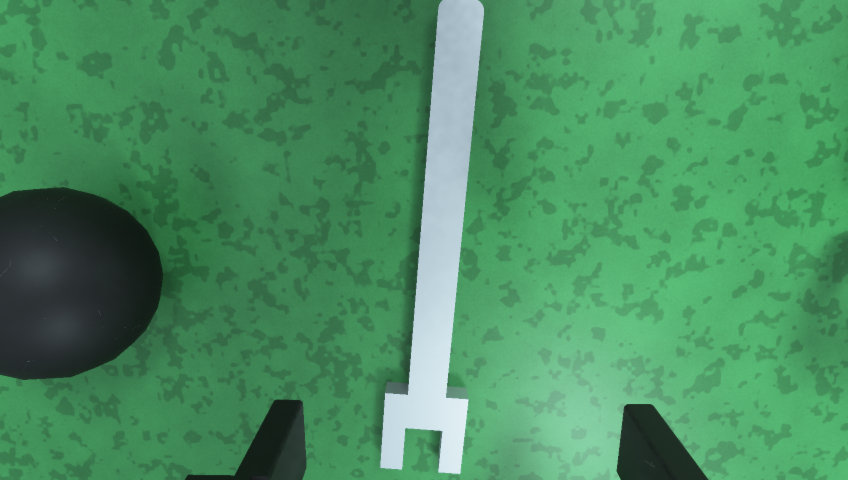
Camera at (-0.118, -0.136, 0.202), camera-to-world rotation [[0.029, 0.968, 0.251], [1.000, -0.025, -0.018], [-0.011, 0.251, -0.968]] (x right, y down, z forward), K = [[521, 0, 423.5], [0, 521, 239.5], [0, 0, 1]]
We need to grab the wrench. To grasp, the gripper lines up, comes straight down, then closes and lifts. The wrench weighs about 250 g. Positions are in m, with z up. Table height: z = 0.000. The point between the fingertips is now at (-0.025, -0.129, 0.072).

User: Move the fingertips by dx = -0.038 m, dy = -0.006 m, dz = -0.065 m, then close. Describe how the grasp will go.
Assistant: It's held firmly, and lifts cleanly.

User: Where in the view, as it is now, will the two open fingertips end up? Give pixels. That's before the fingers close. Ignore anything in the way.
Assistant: (321, 247) and (552, 249)

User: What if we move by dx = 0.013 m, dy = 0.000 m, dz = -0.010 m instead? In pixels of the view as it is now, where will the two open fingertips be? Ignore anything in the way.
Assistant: (316, 452) and (605, 456)

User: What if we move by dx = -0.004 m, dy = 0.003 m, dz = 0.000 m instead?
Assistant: (314, 421) and (631, 425)
